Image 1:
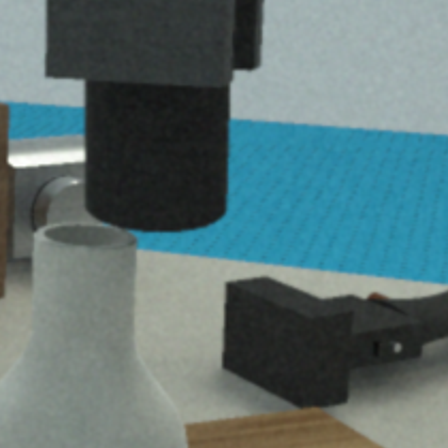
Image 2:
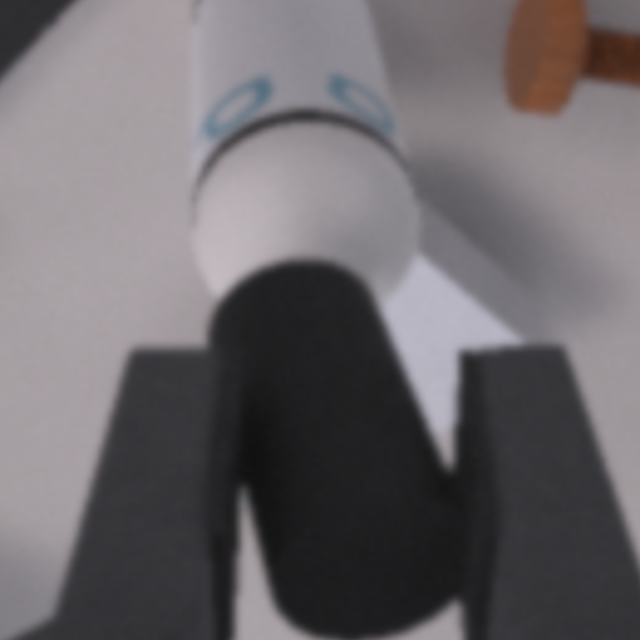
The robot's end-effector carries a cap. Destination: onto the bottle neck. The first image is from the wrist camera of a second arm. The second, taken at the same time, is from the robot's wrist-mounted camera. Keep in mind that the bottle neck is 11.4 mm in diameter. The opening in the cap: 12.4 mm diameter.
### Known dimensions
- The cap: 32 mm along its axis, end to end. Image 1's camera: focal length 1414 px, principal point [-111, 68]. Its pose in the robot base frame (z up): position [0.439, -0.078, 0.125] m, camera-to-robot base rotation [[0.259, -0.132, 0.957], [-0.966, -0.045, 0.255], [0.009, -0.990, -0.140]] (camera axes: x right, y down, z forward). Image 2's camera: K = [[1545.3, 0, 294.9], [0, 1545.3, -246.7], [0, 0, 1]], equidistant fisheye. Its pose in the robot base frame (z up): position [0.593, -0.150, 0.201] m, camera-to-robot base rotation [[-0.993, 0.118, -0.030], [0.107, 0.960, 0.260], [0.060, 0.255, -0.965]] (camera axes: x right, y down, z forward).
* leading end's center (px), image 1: [155, 208]
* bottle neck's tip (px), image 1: [85, 234]
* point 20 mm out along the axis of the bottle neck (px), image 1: [90, 57]
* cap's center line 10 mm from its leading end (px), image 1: [156, 122]
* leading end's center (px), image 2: [293, 328]
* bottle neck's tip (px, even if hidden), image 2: [324, 368]
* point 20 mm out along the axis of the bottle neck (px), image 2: [342, 510]
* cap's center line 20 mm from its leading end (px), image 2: [341, 470]
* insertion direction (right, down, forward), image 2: [-0.06, -0.25, 0.97]
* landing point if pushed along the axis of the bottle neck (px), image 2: [291, 308]
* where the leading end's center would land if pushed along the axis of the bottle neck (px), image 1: [154, 234]

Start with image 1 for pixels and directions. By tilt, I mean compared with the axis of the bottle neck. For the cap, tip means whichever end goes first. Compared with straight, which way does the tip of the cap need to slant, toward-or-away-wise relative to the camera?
Toward the camera

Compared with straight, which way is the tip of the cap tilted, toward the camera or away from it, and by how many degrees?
Away from the camera, 7°

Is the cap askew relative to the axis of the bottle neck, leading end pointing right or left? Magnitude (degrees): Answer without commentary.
1 degree right

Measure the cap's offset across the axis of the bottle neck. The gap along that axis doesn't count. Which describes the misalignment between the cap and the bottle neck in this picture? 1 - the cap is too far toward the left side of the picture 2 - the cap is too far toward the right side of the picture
2

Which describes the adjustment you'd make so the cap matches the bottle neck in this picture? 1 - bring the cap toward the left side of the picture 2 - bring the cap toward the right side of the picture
1

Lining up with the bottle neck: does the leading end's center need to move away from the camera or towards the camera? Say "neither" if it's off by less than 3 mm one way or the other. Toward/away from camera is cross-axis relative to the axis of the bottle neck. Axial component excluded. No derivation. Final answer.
neither

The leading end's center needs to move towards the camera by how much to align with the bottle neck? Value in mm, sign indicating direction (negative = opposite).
2
